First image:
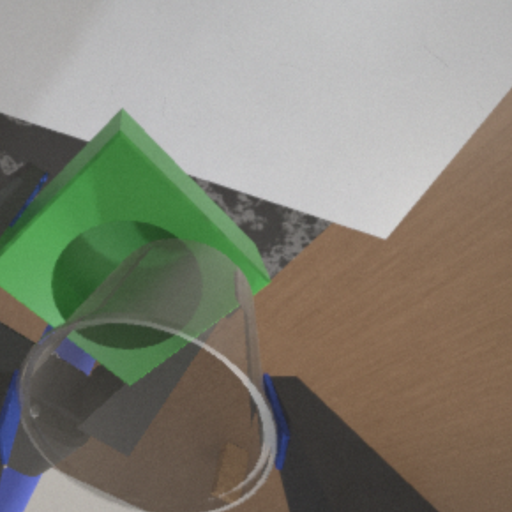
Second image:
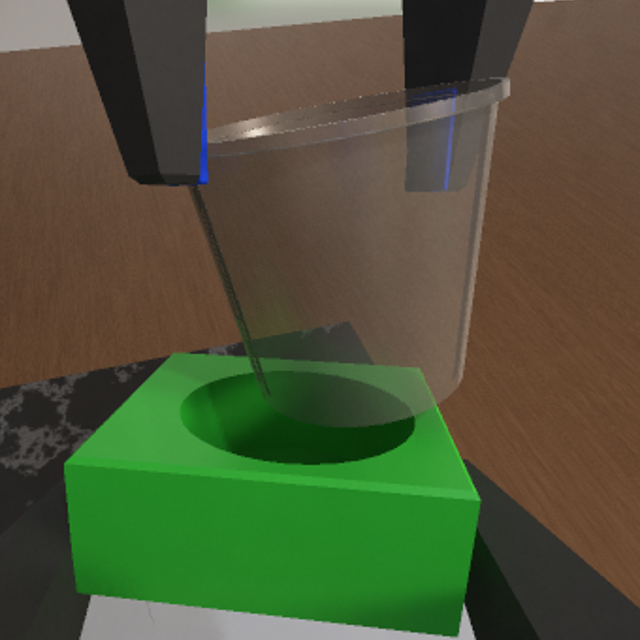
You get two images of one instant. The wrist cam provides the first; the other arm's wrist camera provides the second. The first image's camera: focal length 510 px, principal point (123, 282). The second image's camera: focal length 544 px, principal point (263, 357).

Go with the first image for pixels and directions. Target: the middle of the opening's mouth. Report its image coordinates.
(126, 289)
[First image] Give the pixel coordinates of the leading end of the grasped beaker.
(180, 303)
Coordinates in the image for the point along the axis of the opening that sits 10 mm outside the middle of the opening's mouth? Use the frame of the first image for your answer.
(126, 307)
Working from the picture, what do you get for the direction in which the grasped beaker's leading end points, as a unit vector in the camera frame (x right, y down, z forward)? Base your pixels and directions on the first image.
[0.27, -0.50, 0.82]
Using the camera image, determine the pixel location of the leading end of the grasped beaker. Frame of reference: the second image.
(357, 369)
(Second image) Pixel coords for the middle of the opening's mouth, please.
(296, 408)
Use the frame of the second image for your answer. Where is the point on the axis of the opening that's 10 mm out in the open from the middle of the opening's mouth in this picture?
(298, 361)
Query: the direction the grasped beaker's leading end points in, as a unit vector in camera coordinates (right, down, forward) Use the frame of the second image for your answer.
[0.18, 0.88, 0.44]
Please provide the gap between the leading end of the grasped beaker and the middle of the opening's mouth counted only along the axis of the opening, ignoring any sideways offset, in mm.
6 mm
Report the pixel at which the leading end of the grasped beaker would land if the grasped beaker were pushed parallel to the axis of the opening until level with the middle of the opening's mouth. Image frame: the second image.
(355, 393)
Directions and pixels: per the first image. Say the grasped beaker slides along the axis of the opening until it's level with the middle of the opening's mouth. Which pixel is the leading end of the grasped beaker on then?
(179, 293)
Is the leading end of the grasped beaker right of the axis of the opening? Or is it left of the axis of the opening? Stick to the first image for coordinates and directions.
right
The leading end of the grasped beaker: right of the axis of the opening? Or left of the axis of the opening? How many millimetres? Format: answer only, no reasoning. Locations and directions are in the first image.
right, 16 mm
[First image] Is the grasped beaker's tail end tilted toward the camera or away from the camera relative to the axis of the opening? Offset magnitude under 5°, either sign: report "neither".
neither
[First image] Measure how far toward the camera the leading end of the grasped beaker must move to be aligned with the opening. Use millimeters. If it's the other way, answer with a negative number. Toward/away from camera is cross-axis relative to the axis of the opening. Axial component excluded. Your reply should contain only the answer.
2
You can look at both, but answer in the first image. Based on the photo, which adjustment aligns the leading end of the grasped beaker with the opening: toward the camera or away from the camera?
toward
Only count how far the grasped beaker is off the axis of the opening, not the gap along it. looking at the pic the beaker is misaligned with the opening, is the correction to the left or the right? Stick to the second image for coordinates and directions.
to the left
